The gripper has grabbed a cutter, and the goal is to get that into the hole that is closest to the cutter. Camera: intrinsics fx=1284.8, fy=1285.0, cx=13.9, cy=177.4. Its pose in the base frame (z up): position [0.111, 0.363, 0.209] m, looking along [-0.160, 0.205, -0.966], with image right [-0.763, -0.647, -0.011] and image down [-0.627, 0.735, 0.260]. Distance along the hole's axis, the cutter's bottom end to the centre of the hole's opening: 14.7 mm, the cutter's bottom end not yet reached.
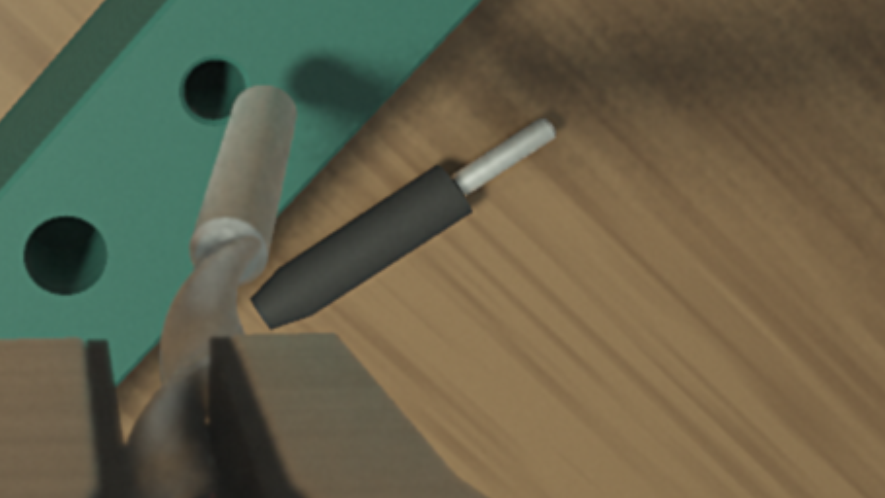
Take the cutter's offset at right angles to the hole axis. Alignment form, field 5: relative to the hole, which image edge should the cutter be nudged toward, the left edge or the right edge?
Left edge

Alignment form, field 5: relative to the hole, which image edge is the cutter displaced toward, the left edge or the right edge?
Right edge

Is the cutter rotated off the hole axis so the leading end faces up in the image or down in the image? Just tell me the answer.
Up

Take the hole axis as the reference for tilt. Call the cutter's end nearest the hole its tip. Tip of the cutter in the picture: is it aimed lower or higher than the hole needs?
higher

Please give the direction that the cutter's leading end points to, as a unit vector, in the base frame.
[-0.08, -0.31, -0.95]

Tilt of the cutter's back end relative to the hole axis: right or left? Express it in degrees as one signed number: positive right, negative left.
-15

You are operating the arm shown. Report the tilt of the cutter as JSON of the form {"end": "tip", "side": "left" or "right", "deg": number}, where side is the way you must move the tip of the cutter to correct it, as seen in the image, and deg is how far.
{"end": "tip", "side": "left", "deg": 15}

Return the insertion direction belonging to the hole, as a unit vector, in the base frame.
[0.00, 0.00, -1.00]

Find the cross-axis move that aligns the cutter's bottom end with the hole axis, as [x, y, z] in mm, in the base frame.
[2.6, 2.7, 0.0]

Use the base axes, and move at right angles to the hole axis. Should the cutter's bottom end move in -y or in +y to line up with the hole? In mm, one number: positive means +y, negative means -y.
+2.7

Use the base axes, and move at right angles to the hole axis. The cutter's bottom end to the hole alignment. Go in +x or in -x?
+x

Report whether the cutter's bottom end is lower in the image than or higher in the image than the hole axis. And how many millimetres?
Higher, 0.4 mm

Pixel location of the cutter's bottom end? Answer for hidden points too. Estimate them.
(265, 111)

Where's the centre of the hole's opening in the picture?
(215, 90)

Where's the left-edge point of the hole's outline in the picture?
(183, 90)

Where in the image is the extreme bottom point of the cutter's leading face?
(264, 134)

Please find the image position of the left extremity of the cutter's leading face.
(240, 109)

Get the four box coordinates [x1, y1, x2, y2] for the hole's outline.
[184, 59, 246, 121]

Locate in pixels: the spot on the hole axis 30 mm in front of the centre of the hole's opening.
(255, 146)

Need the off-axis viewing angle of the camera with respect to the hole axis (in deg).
14 deg

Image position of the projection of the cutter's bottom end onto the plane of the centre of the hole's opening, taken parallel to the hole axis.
(244, 87)

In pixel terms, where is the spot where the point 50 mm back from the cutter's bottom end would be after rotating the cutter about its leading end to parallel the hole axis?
(378, 246)

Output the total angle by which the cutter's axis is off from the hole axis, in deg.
19 deg
